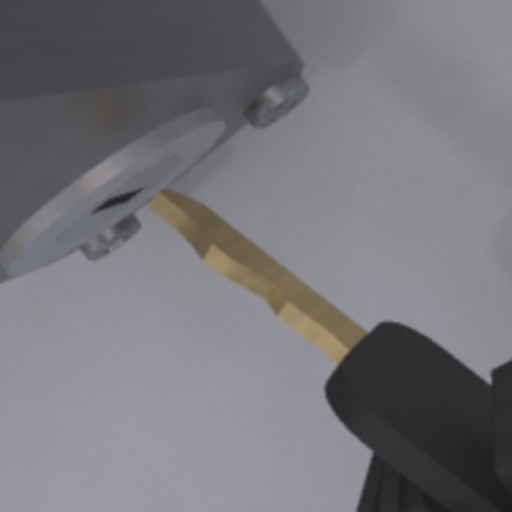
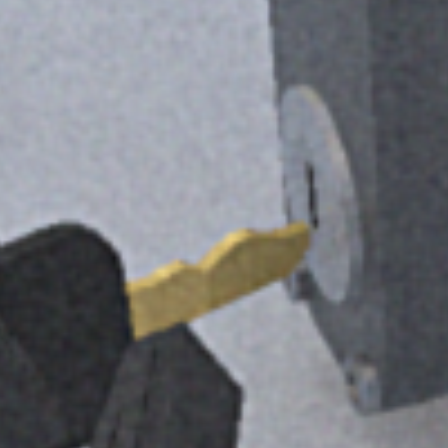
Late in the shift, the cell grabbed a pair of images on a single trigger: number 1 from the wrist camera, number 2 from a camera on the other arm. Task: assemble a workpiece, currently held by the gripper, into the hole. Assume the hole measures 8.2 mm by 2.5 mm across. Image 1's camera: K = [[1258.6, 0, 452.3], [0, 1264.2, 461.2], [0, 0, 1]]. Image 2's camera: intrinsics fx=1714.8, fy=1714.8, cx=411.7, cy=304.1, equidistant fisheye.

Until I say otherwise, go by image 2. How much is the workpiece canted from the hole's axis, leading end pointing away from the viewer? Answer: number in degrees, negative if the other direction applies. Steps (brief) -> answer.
If it were straight, the workpiece would be seen about 77° from end-on
It's seen about 62° from end-on
Its tail end leans 77 - 62 = 15° toward the viewer, so its leading end points away from the viewer
Answer: 15

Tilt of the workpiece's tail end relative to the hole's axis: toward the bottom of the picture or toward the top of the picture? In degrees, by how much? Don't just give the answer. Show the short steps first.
Leading end at (306, 232)
30 mm back along its center line: (63, 342)
If it were straight, that would be at (32, 296)
The difference has a component of 49.5 px toward the bottom of the picture
At about 9.85 px/mm, that's 49.5 / 9.85 = 5.0 mm
Its tail end leans asin(5.0 / 30) = 10° that way, so its leading end points toward the top of the picture
Answer: 10° down
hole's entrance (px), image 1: (119, 199)
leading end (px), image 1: (157, 197)
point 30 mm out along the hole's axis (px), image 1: (317, 468)
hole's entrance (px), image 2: (312, 195)
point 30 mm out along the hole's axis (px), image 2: (38, 258)
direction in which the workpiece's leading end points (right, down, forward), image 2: [0.78, -0.38, 0.50]
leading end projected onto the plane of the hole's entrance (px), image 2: (319, 229)
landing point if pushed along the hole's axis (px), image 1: (147, 183)

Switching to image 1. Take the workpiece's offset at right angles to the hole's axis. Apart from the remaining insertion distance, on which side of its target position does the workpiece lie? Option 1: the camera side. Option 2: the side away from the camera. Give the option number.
2
